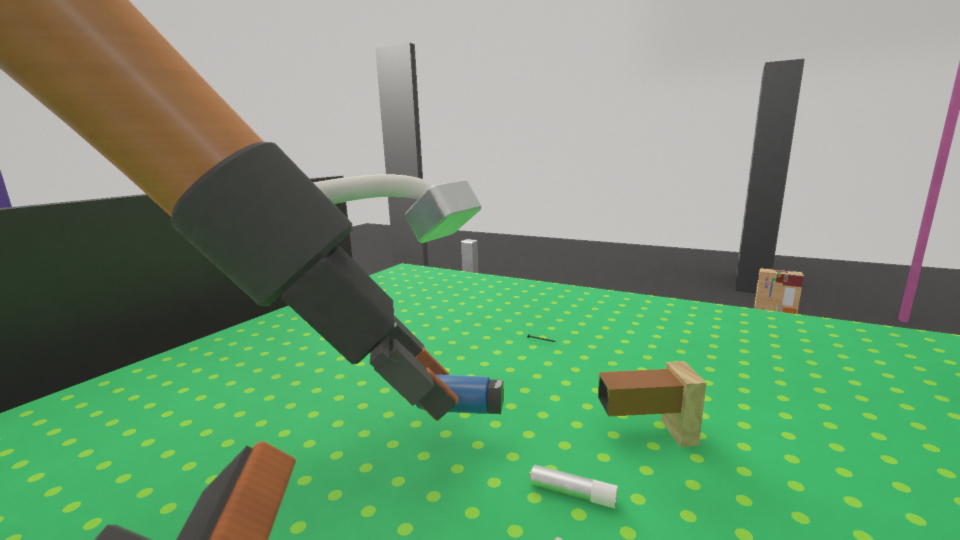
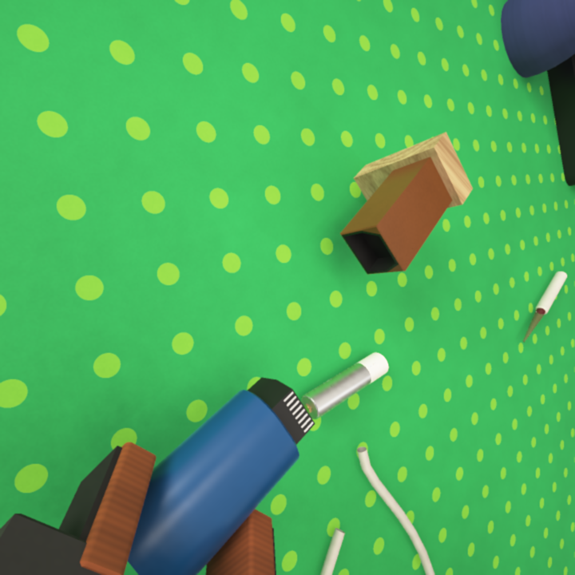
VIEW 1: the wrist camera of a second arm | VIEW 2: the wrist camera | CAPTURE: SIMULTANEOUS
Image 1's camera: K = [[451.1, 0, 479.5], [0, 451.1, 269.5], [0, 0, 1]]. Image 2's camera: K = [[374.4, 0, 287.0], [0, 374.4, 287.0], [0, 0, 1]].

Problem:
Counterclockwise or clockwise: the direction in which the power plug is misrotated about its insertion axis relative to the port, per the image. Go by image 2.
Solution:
counterclockwise
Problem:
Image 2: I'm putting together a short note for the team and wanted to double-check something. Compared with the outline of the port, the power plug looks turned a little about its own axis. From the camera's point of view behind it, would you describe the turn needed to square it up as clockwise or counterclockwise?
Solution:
Clockwise
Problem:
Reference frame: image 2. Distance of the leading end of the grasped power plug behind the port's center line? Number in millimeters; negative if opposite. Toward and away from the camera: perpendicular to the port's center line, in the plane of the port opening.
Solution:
-1.5
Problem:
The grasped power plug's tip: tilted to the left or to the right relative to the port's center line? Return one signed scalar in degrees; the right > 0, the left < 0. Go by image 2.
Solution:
9.1
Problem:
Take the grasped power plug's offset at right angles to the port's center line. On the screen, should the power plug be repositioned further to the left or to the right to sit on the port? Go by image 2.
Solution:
It should be repositioned further to the left.
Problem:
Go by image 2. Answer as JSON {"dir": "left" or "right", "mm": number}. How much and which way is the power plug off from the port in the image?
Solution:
{"dir": "right", "mm": 7.2}
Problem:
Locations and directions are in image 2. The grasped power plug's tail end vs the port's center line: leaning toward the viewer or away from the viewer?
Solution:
toward
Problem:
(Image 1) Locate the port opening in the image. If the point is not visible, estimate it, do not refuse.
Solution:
(603, 393)
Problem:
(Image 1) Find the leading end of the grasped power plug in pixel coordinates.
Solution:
(502, 395)
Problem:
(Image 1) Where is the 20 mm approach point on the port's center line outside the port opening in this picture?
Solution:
(570, 395)
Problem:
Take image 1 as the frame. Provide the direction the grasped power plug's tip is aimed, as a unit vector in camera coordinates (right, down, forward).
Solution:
[0.99, 0.00, -0.15]
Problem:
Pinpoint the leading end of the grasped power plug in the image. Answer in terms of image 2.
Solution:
(290, 402)
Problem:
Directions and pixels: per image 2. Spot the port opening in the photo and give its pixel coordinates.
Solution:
(371, 252)
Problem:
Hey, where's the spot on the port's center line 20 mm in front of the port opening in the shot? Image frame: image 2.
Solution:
(343, 289)
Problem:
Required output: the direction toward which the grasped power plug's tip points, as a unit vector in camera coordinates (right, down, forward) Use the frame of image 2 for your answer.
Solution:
[0.68, -0.53, 0.50]
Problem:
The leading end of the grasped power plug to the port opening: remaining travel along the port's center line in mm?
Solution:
61.8 mm
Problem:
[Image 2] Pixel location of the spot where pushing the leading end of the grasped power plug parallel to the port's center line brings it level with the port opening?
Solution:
(389, 261)
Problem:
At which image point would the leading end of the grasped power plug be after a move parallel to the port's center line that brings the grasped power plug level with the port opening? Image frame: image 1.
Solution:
(606, 390)
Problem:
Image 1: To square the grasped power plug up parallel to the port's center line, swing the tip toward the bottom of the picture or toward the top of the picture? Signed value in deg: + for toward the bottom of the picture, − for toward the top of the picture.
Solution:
-5.2
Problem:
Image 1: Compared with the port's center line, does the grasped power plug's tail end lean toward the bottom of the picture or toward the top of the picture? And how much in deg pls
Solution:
5.2° up
